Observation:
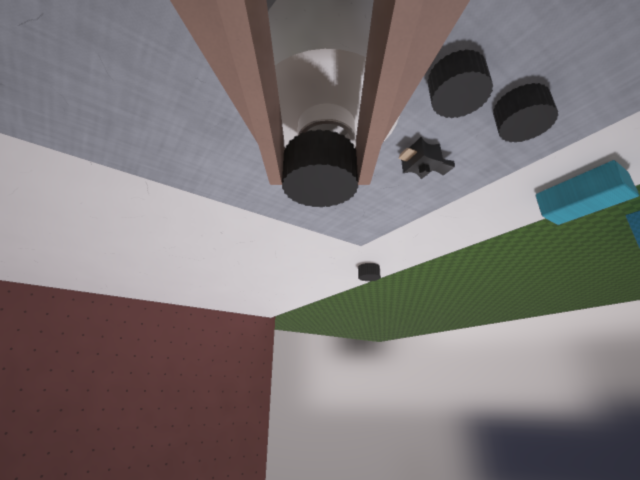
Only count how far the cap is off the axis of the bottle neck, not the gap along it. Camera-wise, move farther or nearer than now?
Farther
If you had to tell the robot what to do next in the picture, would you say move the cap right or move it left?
I'd say move it right.
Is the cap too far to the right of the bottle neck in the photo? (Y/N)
N
